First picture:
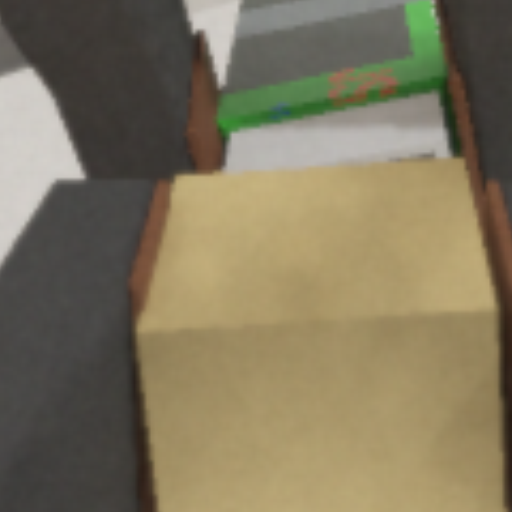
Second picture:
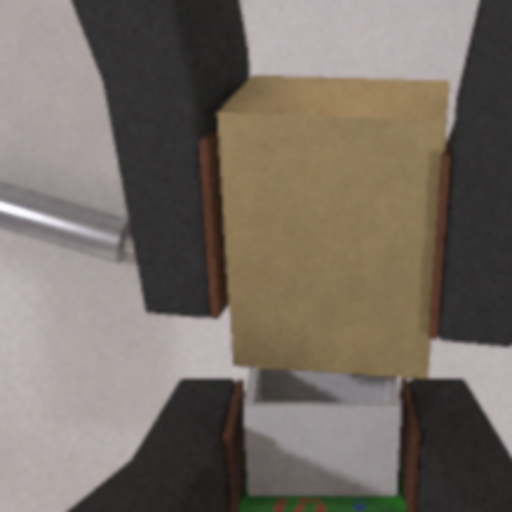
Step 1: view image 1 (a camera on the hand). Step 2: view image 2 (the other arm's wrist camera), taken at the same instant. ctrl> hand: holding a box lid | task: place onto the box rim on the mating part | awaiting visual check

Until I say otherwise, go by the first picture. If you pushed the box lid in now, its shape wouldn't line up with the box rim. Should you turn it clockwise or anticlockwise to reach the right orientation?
Turn it anticlockwise.

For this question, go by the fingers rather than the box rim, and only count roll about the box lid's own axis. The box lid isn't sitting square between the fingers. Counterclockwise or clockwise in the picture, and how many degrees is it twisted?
Counterclockwise, 4°

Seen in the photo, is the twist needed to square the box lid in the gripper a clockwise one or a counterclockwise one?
It's a clockwise twist.

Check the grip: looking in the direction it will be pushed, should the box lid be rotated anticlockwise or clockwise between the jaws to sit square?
It should be rotated clockwise between the jaws.

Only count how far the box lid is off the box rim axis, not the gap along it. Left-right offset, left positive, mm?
2.1 mm

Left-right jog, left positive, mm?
-2.1 mm

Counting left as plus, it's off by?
2.1 mm
